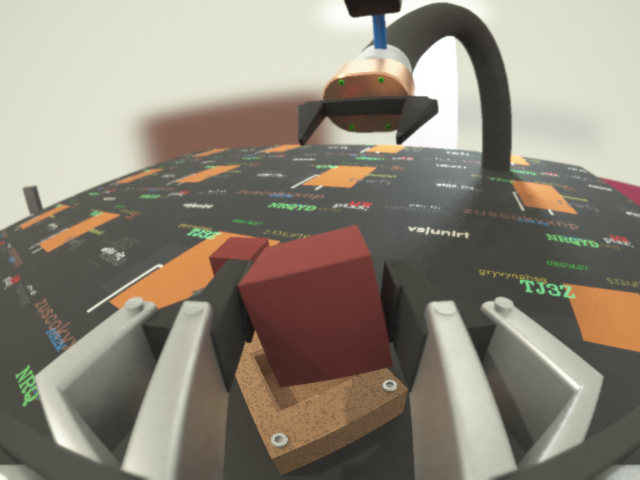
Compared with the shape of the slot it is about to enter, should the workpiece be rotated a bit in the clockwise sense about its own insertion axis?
No
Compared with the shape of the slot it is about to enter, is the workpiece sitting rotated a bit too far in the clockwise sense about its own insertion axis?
Yes
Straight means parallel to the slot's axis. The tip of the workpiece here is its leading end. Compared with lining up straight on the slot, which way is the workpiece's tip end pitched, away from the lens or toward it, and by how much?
Toward the lens, 12°
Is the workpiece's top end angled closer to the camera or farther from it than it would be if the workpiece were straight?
It's angled farther from the camera.
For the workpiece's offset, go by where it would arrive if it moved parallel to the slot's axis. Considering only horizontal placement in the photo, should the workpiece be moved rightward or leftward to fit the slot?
It should be moved leftward.
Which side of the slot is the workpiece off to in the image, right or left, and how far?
Right, 13.4 mm
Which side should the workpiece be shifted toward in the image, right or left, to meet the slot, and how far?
Left, 13.4 mm
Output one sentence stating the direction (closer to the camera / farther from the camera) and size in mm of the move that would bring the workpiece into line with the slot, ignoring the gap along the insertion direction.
Move it 21.6 mm farther from the camera.
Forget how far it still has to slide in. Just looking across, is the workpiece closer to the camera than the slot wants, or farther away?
closer
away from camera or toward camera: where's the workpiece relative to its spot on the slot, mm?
toward camera, 21.6 mm
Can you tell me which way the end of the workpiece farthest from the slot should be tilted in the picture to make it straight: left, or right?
Right
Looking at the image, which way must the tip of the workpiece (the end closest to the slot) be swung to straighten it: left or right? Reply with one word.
left
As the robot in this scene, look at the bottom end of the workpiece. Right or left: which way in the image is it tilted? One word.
right
